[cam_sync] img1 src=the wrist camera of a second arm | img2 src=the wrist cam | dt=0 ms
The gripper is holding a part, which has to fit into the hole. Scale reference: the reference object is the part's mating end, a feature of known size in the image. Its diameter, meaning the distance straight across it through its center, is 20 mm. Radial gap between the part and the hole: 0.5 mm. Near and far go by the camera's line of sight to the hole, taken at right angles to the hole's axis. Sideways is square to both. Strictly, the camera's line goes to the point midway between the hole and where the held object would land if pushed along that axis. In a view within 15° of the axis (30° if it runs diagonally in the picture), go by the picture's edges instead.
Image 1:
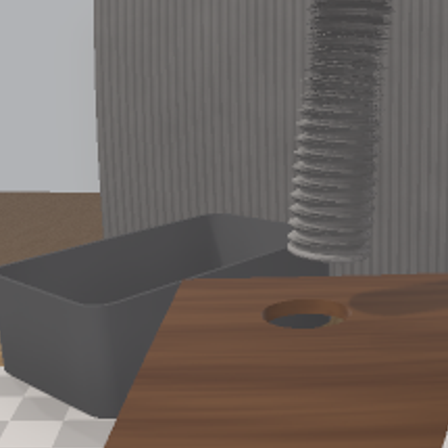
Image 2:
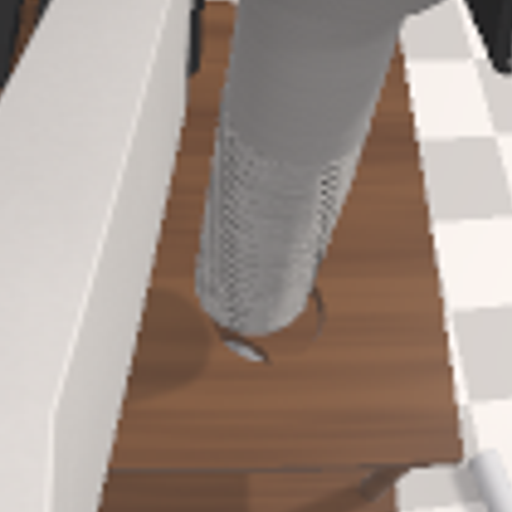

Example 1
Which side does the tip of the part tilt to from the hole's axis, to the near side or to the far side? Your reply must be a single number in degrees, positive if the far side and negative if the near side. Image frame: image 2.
3
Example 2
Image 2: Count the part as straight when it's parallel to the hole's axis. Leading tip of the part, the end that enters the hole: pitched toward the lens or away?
Away
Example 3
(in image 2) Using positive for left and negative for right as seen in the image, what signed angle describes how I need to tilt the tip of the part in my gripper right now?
5°
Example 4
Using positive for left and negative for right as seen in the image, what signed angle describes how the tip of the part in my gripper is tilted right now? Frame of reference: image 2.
-5°
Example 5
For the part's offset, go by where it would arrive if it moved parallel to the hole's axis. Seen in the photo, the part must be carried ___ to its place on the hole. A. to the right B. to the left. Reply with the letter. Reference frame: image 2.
A
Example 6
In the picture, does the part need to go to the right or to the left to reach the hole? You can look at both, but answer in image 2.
It needs to go to the right.
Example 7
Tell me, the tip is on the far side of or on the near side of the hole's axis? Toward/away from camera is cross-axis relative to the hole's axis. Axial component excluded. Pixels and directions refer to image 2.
near side
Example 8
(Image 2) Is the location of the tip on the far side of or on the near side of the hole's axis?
near side
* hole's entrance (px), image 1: (306, 312)
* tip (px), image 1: (328, 252)
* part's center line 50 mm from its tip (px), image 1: (348, 33)
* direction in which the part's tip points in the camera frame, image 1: [-0.10, 0.98, 0.19]
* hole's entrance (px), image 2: (267, 308)
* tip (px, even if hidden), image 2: (252, 283)
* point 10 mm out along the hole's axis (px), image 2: (279, 285)
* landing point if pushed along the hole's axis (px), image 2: (236, 315)
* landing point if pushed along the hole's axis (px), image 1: (329, 310)
